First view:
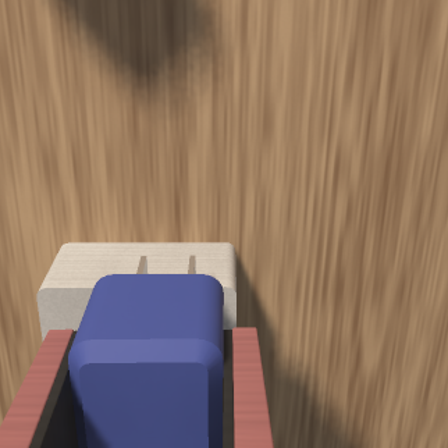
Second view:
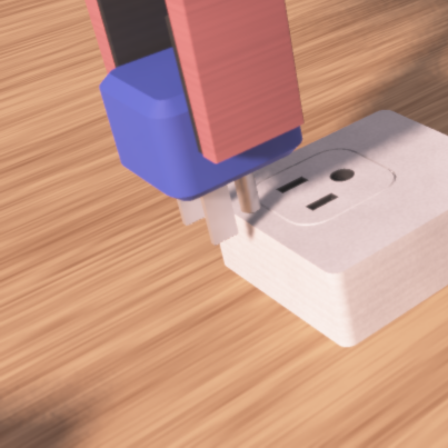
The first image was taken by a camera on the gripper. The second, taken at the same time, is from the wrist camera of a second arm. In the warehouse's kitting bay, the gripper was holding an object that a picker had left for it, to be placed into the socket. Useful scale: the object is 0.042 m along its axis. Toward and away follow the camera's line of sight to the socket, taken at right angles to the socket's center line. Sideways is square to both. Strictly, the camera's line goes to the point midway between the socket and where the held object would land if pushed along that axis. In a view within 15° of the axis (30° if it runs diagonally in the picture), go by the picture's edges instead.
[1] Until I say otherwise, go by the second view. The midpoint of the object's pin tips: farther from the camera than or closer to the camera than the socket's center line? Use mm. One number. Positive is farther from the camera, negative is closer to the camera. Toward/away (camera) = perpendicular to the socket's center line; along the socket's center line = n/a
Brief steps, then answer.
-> The second view: tip at [230, 220], socket at [323, 184]
The first view: tip at [169, 281], socket at [163, 351]
Let g be the gap along the axis, d the offset away from the second view's camera, and s the offset to the right in the second view
s ≈ -23.6 mm
In the second view it looks -4.3 mm out along the axis: 0.86 g + 0.51 d + 0.03 s = -4.3
In the first view it looks -1.2 mm across the axis (right is positive): 0.94 d - 0.34 s = -1.2
Solving: g = 1.6 mm, d = -9.8 mm
=> -9.8

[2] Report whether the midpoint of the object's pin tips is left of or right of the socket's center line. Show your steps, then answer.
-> Tip at [230, 220], socket at [323, 184]
Gap along the axis ≈ 1.5 mm
Pushed straight in, it lands at [231, 225]
Its miss has a component of 98.7 px left
Scale that way ≈ 4.19 px/mm
Offset = 98.7 / 4.19 = 23.6 mm
=> left
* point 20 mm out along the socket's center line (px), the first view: [154, 413]
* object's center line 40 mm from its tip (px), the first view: [147, 412]
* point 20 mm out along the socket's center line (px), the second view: [311, 116]
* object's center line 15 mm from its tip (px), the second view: [217, 166]
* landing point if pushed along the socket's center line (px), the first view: [170, 277]

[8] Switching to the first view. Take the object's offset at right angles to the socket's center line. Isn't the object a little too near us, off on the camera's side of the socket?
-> Yes
